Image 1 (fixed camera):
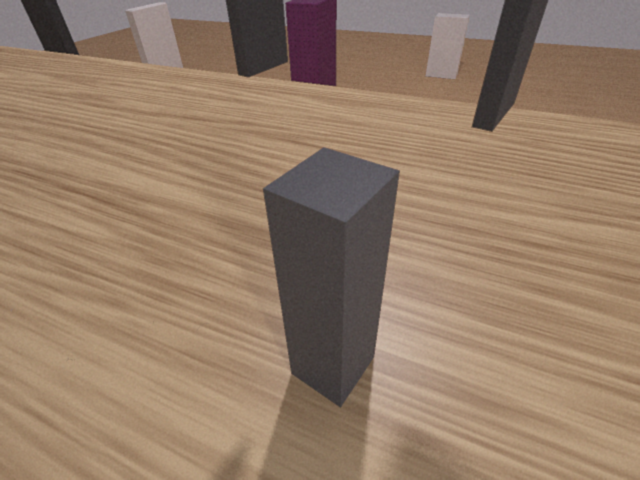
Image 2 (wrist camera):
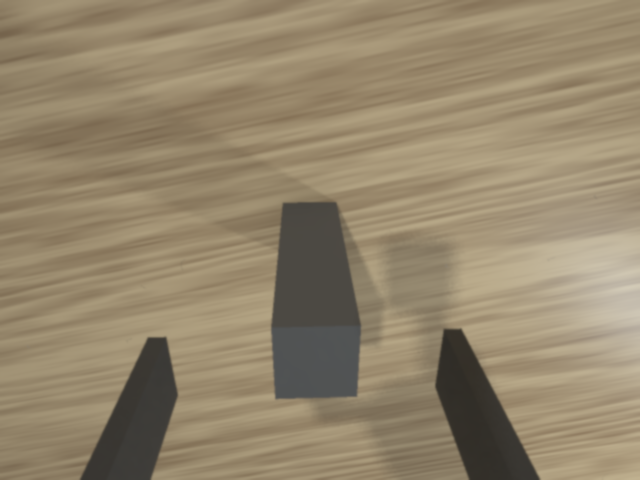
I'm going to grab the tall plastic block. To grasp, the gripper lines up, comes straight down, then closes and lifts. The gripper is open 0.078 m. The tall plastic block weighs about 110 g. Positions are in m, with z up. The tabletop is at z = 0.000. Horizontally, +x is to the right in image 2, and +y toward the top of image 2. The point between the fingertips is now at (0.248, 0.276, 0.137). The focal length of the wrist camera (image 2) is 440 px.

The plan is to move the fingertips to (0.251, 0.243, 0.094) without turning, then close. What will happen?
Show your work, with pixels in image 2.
Open fingertips: (217, 354) and (406, 349)
Their height above the table: 0.094 m
Way in: clear.
The fingers overlap it by 0.021 m from their tips.
Width at the pads: 0.030 m
Once gripped, the pads press on it head-on.
Weight: about 110 g
Center of mass: (312, 279), 0.012 m horizontally from the middle of where it's gripped
The pads can hold that.
Answer: It's held firmly, and lifts cleanly.
